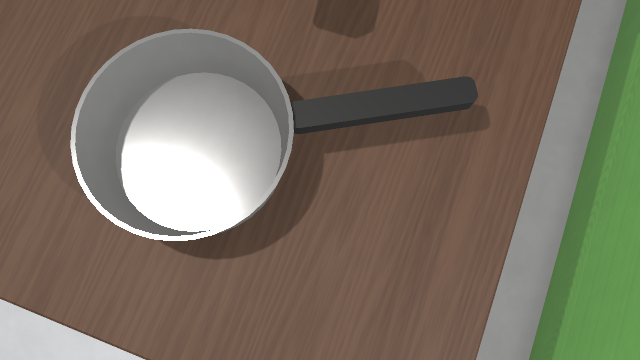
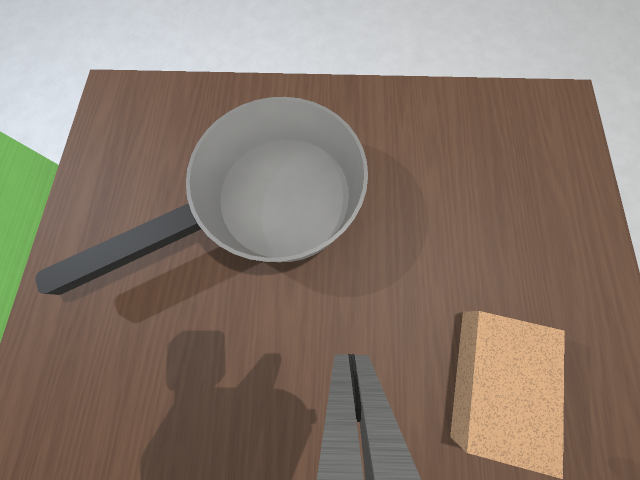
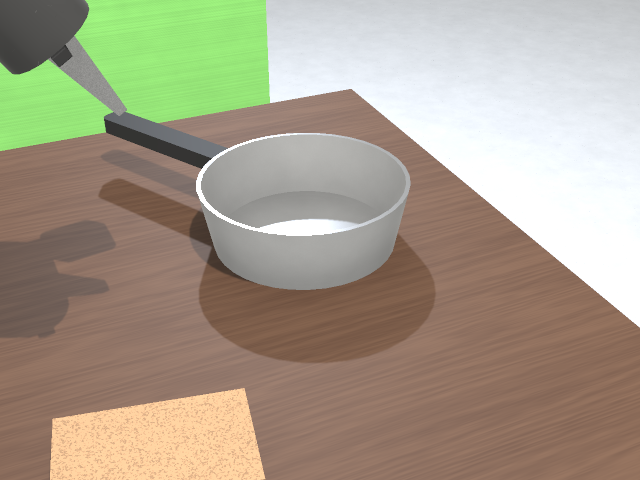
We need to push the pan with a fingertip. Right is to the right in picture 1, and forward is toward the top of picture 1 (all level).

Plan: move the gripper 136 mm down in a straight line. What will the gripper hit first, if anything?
Nothing
